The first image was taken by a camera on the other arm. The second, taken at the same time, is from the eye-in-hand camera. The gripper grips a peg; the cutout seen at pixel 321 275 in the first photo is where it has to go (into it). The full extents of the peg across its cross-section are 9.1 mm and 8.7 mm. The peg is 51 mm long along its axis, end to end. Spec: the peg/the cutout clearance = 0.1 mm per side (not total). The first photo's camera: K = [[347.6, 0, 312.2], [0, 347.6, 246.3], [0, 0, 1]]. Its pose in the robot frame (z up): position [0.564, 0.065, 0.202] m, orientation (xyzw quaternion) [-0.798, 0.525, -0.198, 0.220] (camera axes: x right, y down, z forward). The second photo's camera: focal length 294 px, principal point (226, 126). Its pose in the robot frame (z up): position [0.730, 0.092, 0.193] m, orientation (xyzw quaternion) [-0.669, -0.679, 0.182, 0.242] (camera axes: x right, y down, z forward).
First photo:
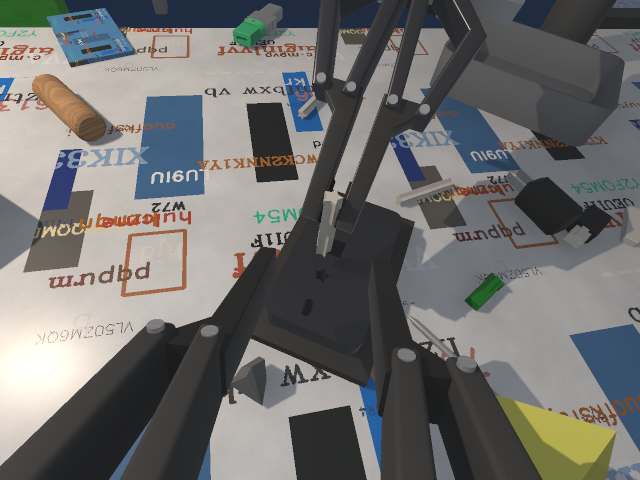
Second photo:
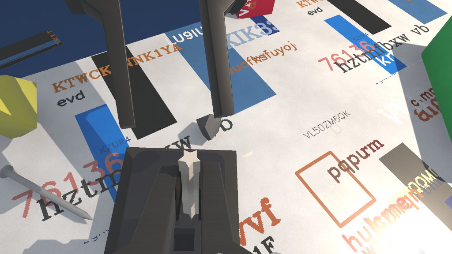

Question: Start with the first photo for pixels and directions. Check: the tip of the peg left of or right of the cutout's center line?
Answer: Left
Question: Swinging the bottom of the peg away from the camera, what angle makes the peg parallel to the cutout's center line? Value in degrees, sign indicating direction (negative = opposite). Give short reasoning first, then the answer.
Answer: Bottom at (322, 250)
50 mm back along its center line: (332, 198)
If it were straight, that would be at (334, 190)
The difference has a component of 7.4 px towards the camera
At about 1.6 px/mm, that's 7.4 / 1.6 = 4.6 mm
Its upper end leans asin(4.6 / 50) = 5° that way, so its bottom points away from the camera
So: -5
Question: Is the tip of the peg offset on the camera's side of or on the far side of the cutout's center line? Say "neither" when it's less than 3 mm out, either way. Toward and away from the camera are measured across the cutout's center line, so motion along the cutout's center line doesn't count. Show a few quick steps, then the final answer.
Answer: The first photo: bottom at (322, 250), cutout at (321, 275)
The second photo: bottom at (192, 210), cutout at (186, 200)
Let g be the gap along the axis, d the offset away from the first photo's camera, and s the offset to the right in the first photo
s ≈ -2.3 mm
In the first photo it looks 14.5 mm out along the axis: 0.5 g + 0.87 d + 0.01 s = 14.5
In the second photo it looks -5.7 mm out along the axis: 0.36 g - 0.93 d - 0.06 s = -5.7
Solving: g = 10.8 mm, d = 10.5 mm
So: Far side
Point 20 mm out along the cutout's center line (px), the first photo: (325, 257)
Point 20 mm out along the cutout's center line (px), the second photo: (185, 186)
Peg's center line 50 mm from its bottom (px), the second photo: (189, 159)
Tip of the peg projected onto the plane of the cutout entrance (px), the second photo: (192, 217)
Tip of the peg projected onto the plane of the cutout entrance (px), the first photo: (320, 260)
